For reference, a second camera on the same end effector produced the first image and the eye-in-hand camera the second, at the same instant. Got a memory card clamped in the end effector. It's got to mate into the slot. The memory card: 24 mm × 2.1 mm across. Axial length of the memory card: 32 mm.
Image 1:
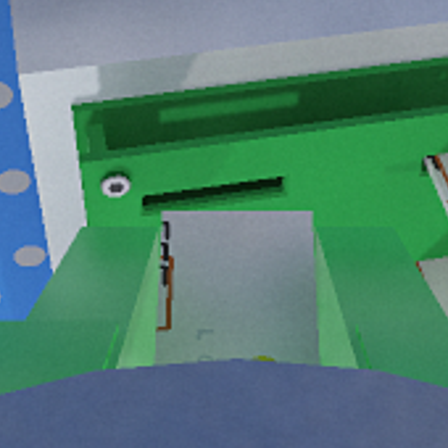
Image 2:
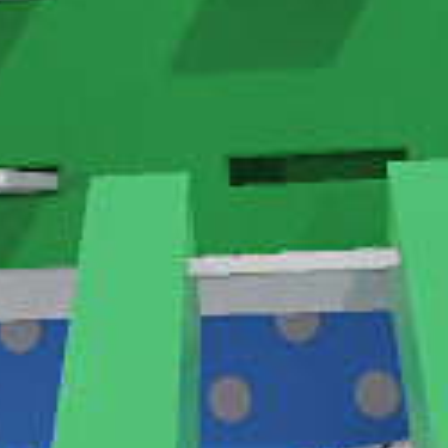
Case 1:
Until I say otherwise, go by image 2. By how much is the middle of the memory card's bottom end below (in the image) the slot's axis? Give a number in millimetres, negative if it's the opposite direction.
13.2
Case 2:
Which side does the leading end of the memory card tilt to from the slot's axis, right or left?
left
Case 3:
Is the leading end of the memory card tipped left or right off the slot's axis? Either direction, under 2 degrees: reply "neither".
left
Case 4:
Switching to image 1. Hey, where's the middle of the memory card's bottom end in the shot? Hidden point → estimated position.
(237, 214)
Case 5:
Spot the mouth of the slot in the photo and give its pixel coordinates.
(214, 196)
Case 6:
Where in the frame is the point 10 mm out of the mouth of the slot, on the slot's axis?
(225, 237)
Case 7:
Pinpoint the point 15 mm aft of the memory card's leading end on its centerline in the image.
(237, 289)
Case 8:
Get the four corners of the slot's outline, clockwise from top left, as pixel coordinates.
(142, 198), (285, 178), (284, 194), (143, 214)
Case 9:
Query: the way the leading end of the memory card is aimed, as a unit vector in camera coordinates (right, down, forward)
[0.00, -0.77, 0.63]
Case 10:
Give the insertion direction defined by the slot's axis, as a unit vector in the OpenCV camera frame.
[-0.20, -0.74, 0.65]
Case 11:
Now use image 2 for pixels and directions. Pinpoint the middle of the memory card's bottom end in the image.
(293, 265)
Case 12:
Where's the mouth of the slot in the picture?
(315, 167)
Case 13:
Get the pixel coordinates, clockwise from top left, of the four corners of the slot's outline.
(226, 157), (405, 148), (406, 177), (228, 186)
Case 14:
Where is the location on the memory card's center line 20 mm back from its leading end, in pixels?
(293, 263)
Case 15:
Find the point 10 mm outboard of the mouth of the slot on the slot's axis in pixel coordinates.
(302, 165)
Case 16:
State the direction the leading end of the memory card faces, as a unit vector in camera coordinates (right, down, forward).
[0.08, 0.22, 0.97]
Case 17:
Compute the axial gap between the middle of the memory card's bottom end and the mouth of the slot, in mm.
17.1
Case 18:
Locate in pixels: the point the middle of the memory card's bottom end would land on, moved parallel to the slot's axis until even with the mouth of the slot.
(317, 262)
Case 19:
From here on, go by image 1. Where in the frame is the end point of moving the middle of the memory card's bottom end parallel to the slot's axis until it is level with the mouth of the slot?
(217, 142)
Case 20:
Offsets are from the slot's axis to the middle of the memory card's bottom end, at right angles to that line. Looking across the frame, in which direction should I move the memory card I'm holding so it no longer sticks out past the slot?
To the left.
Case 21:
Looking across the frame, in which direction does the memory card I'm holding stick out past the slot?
To the right.
